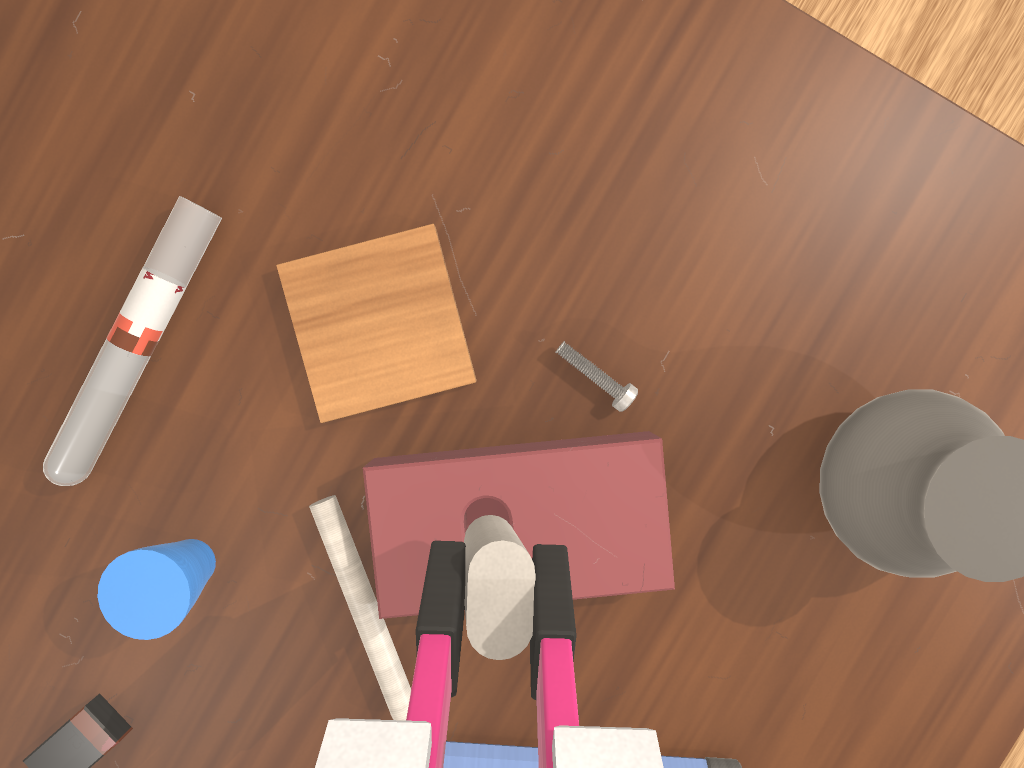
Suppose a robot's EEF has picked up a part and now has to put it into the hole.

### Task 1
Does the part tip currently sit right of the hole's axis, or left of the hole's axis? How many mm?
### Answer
right, 1 mm
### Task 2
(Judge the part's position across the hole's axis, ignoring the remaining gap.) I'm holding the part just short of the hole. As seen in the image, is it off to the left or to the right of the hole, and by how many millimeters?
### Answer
To the right, 1 mm
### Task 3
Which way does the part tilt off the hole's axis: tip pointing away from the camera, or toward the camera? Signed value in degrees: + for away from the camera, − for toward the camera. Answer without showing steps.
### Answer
8.1
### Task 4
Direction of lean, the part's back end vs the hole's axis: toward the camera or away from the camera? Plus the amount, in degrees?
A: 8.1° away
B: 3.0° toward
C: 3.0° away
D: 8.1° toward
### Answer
D
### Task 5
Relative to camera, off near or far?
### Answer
Near
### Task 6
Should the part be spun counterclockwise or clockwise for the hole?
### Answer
Counterclockwise
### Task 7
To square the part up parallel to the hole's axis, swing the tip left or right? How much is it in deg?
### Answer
right, 4.1°
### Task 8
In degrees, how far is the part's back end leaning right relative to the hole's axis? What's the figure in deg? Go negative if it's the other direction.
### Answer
4.1
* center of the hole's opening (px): (487, 537)
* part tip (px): (489, 559)
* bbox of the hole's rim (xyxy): [463, 498, 512, 575]
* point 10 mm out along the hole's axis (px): (487, 547)
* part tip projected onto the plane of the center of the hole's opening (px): (490, 533)
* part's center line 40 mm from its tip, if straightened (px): (484, 625)
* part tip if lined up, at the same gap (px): (485, 563)
